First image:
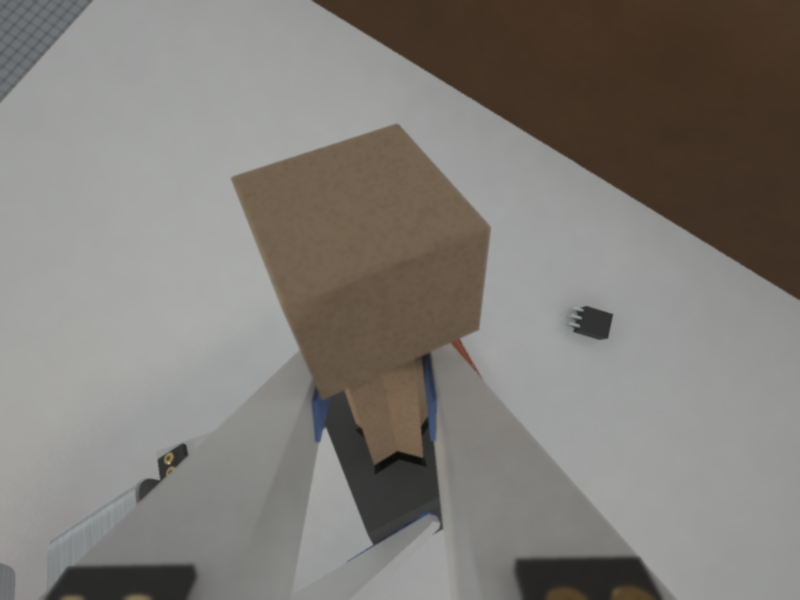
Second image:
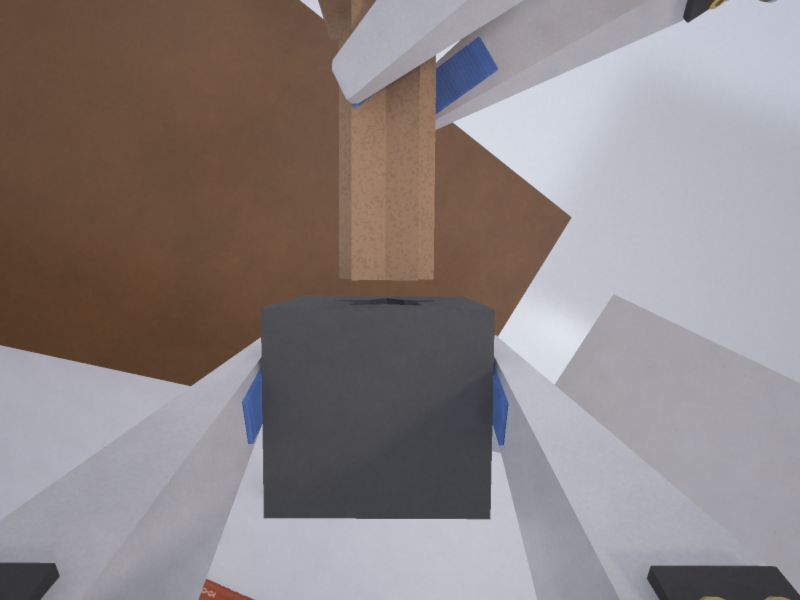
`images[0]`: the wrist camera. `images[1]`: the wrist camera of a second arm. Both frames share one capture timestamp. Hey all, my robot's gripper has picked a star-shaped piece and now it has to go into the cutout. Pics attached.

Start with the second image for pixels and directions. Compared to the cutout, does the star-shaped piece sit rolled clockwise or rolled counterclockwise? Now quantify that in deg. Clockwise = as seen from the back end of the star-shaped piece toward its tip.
0°
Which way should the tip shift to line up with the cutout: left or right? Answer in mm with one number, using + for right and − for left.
0
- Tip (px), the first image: (394, 429)
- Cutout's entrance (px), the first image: (396, 436)
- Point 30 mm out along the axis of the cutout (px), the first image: (390, 407)
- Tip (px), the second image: (386, 279)
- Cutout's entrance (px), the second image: (386, 301)
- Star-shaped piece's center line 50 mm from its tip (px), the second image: (386, 130)
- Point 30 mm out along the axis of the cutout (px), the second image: (386, 213)
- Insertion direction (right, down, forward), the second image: [-0.01, 1.00, 0.07]
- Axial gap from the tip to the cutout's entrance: 8 mm
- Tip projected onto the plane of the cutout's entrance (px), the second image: (385, 301)
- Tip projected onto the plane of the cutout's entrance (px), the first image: (396, 435)
